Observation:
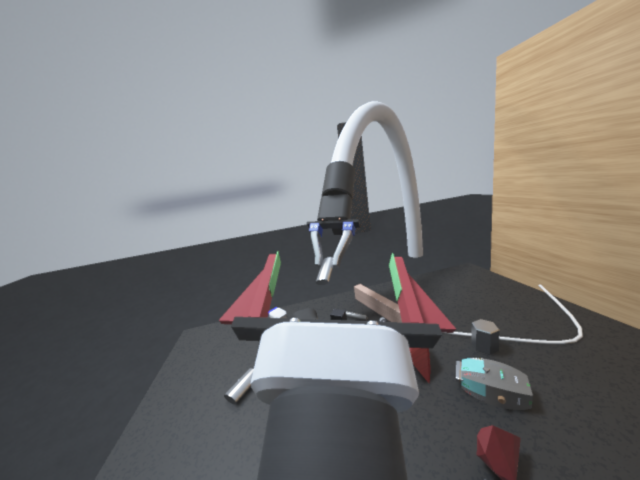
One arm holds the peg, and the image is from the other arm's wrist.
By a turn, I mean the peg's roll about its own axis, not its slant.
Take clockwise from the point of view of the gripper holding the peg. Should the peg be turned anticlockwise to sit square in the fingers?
yes
